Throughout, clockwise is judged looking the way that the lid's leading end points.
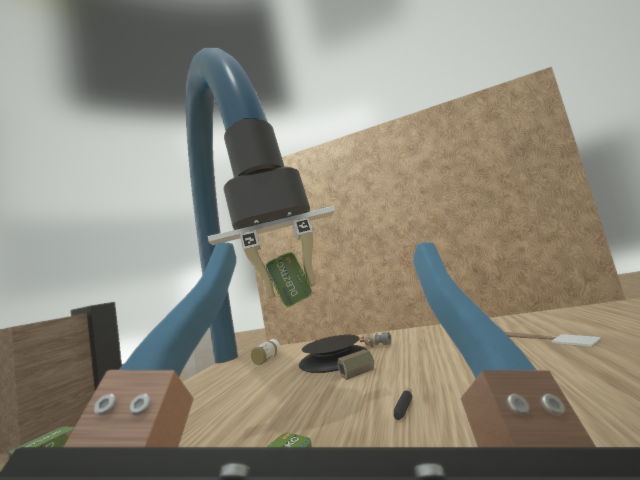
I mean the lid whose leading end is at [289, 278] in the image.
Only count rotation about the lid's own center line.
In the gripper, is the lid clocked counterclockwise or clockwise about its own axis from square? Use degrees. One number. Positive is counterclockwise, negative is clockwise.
-11
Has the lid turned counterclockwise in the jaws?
No
